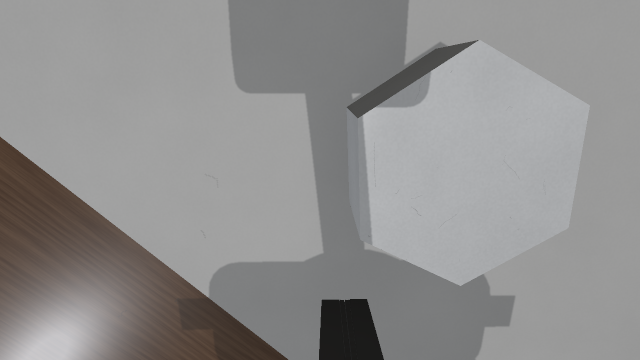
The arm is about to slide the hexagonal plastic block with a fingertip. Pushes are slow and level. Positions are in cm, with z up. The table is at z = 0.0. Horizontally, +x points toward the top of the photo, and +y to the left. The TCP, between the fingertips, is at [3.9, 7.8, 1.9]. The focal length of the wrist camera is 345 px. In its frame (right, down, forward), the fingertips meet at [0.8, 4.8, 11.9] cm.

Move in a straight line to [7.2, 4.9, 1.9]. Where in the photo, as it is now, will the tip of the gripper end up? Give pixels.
[436, 231]

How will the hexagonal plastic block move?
It slides, and turns counterclockwise by about 15° (seen from above).
